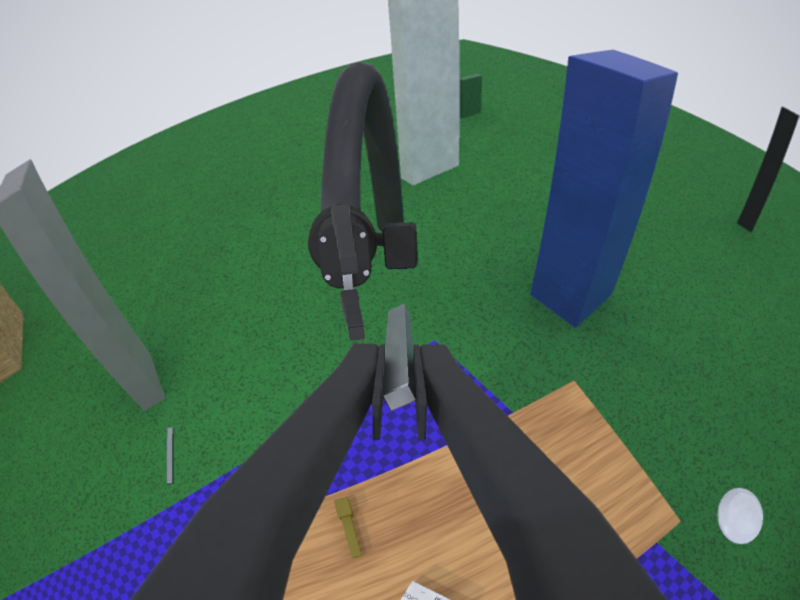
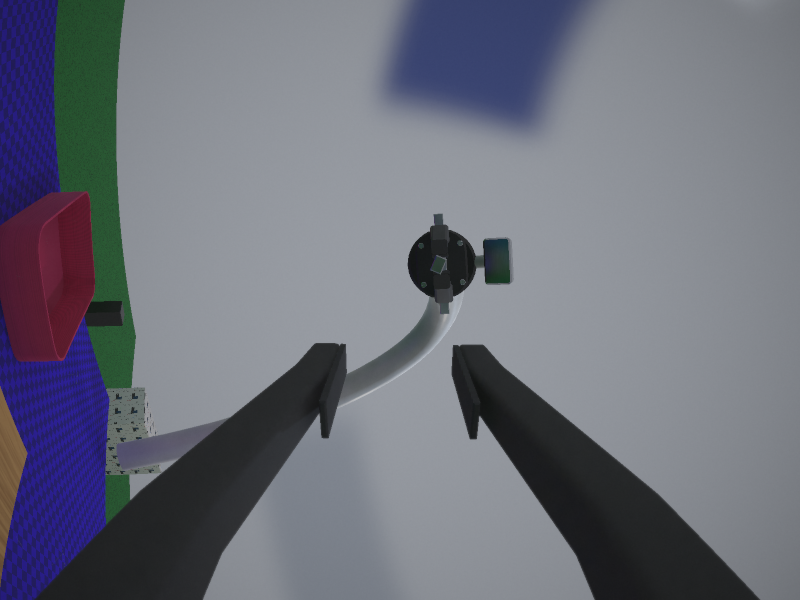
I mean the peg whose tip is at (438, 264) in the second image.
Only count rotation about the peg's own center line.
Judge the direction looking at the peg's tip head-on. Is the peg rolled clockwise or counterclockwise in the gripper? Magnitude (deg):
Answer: clockwise, 27°
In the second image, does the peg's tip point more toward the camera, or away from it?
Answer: toward
